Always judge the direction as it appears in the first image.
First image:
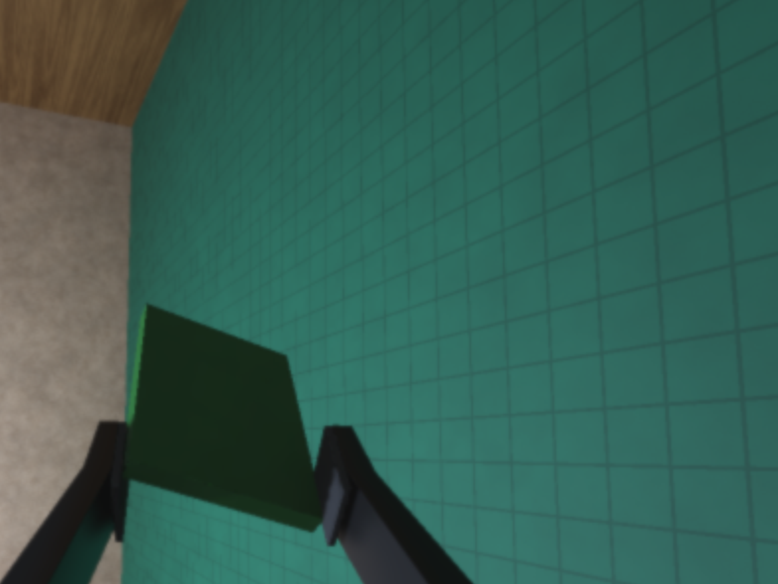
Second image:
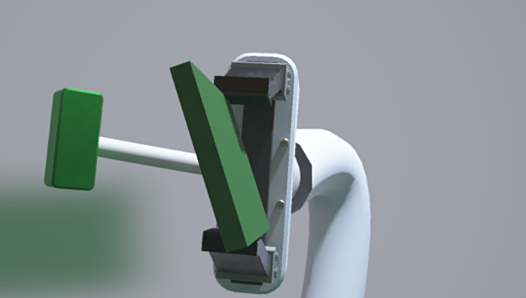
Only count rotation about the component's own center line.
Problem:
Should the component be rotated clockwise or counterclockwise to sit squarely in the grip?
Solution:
Counterclockwise

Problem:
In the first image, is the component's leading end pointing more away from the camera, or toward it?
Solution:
Away
